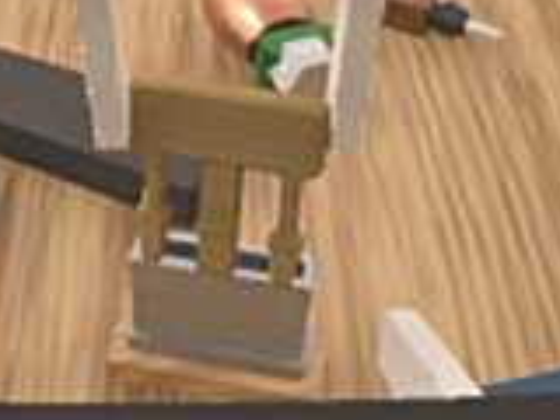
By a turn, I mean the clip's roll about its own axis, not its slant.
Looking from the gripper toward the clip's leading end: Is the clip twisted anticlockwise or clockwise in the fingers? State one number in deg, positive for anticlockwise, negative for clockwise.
-19

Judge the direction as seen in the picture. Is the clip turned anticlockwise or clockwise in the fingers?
Clockwise

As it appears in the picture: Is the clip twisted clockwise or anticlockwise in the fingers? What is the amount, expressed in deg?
Clockwise, 19 degrees

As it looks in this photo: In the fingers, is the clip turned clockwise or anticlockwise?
Clockwise
